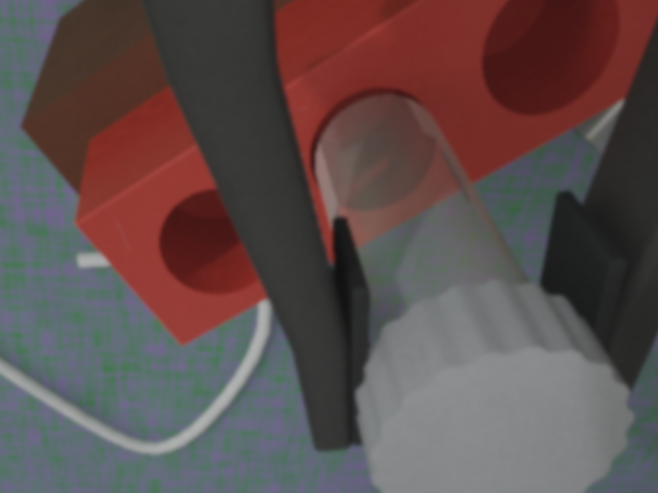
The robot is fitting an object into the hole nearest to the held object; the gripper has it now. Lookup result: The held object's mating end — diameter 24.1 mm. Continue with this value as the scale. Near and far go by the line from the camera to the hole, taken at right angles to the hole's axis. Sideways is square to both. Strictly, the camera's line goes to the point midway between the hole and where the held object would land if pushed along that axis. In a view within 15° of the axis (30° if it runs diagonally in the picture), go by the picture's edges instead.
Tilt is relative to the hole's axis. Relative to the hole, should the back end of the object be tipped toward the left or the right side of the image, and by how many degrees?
Toward the right side, 2 degrees
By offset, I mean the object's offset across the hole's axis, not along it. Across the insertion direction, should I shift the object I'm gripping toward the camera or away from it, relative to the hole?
I should shift it away from the camera.
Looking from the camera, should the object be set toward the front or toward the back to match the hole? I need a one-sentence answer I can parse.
It should be set toward the back.
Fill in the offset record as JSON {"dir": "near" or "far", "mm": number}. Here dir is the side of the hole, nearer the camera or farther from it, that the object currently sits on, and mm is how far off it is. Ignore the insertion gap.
{"dir": "near", "mm": 1}
